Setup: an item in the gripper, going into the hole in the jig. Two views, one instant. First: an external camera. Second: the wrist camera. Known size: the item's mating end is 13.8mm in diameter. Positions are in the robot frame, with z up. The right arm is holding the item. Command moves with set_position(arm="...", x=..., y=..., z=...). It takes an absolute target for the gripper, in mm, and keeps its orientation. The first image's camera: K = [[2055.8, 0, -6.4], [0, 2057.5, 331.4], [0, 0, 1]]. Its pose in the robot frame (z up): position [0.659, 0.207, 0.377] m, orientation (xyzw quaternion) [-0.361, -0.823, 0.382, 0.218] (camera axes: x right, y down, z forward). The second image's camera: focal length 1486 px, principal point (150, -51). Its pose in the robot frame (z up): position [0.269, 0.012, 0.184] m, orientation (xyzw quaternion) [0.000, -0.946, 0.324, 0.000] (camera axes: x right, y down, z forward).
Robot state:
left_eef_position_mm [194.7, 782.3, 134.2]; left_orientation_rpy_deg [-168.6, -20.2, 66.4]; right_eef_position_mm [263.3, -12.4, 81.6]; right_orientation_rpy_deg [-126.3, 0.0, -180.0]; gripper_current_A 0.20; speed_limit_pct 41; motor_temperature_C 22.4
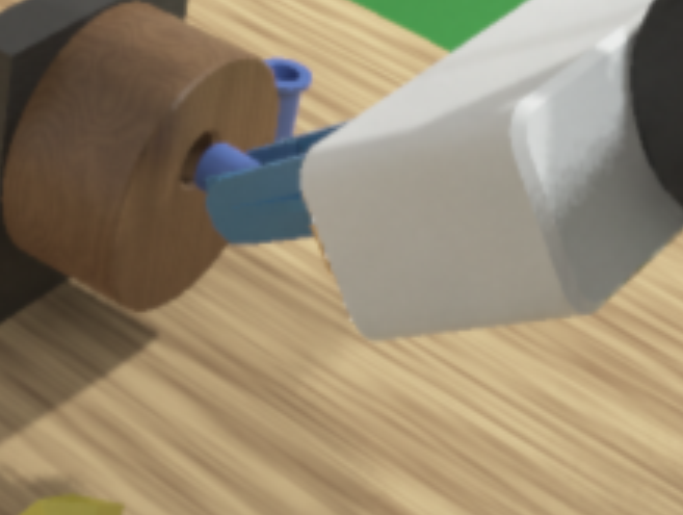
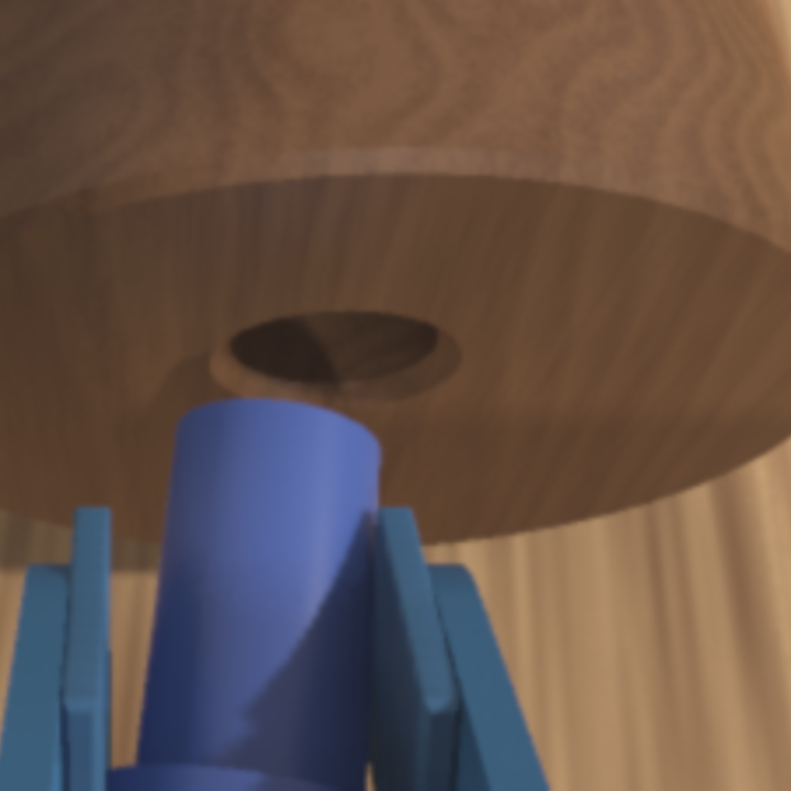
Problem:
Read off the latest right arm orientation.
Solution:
[-126.3, 0.0, -180.0]
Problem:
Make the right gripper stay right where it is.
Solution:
set_position(arm="right", x=263.3, y=-12.4, z=81.6)
